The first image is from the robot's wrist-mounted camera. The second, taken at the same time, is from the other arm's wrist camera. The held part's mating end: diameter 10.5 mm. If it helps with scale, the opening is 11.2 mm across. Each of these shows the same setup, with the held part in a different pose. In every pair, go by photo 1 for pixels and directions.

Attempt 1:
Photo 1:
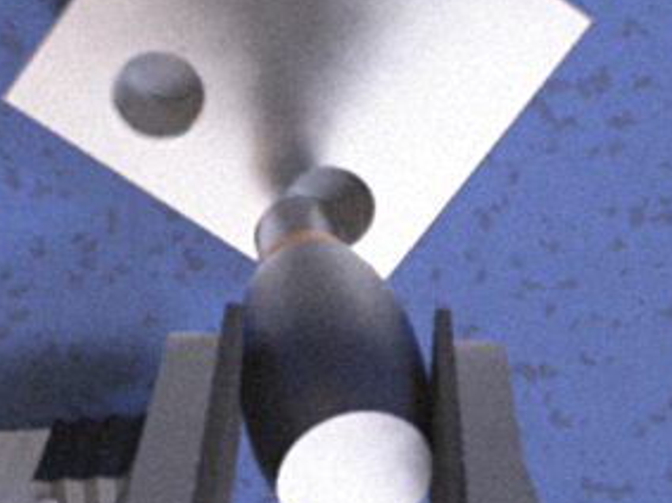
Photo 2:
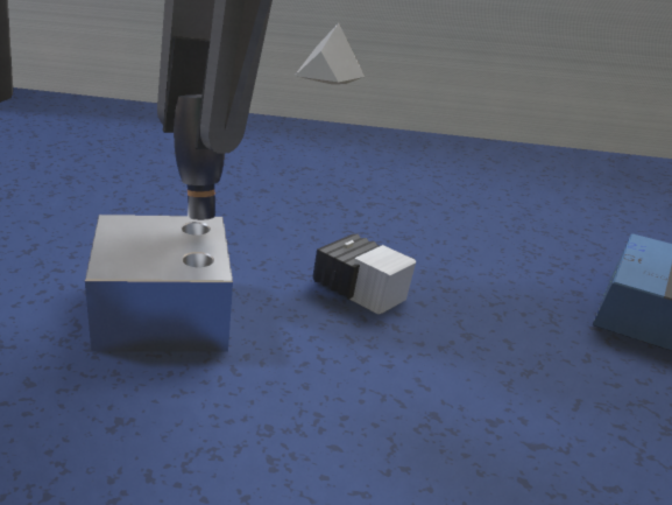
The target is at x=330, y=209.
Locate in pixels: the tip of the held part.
x=295, y=231
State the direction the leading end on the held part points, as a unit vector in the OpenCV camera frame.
[-0.21, -0.31, 0.93]

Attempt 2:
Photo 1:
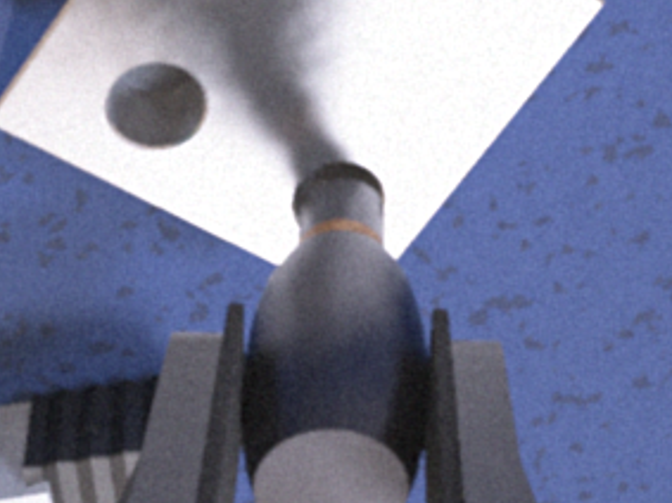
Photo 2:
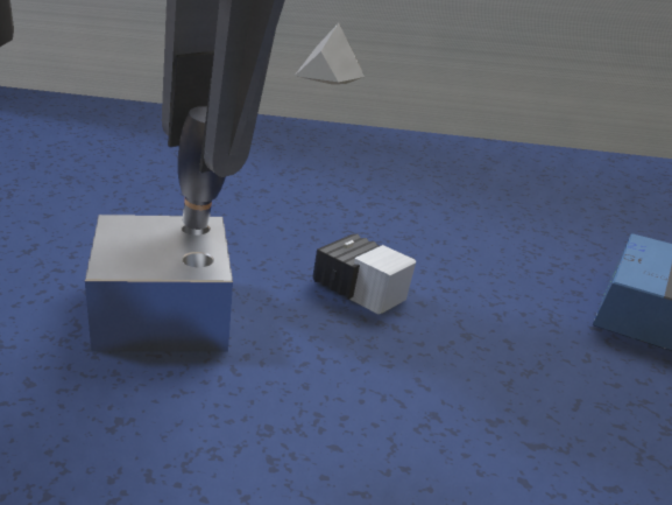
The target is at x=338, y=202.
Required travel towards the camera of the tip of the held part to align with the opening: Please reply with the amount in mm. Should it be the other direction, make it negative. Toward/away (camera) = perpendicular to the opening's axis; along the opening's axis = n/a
0.0
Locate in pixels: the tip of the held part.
x=342, y=213
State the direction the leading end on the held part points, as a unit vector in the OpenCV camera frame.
[-0.02, -0.38, 0.92]

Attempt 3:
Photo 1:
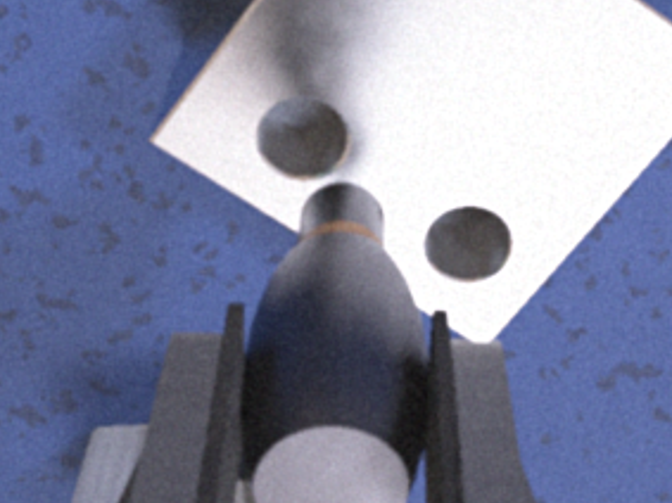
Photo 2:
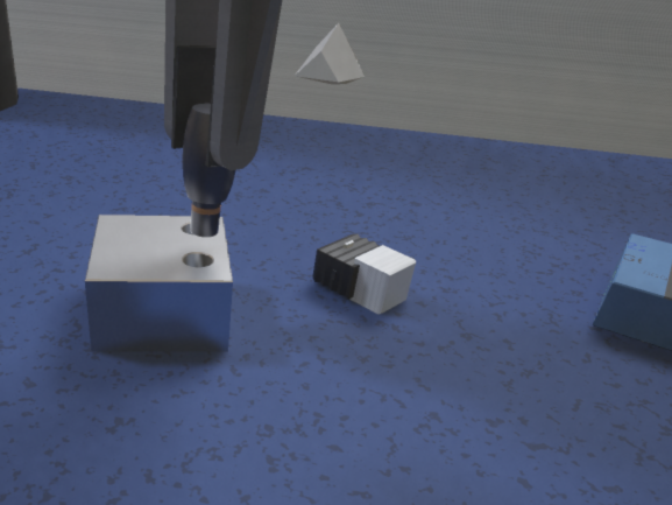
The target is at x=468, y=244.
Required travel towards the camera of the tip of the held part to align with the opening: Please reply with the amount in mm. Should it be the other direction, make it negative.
-9.4
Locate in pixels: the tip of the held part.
x=342, y=216
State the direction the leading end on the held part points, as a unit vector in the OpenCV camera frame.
[-0.03, -0.37, 0.93]

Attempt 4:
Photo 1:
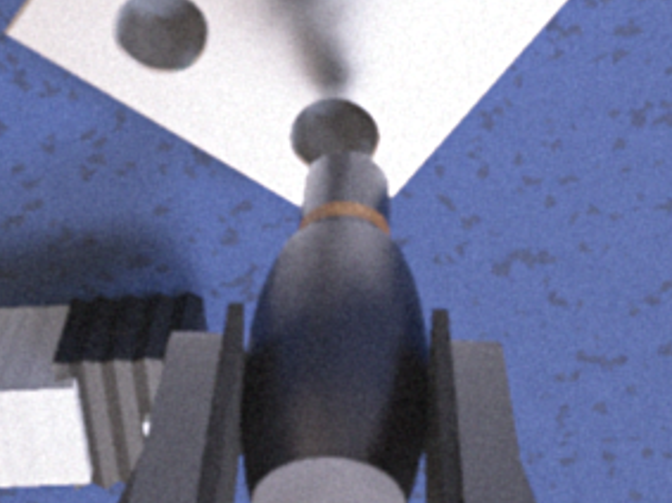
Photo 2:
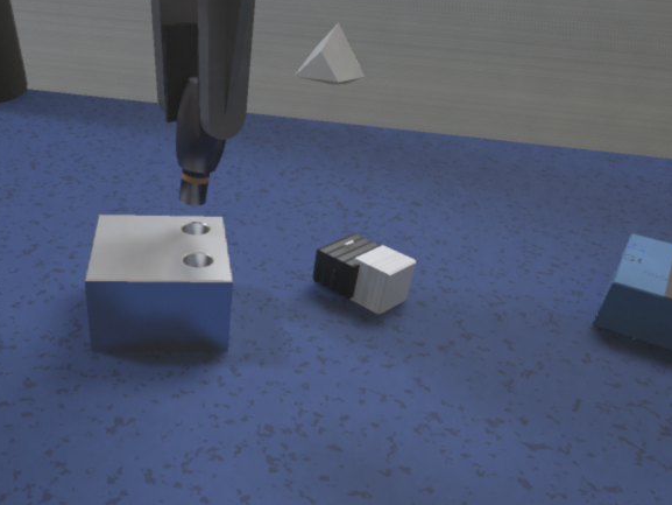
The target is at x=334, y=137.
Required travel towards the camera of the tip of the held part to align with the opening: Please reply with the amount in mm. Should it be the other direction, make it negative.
-0.8
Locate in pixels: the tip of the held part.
x=346, y=183
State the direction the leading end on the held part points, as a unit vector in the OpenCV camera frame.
[0.00, -0.53, 0.85]
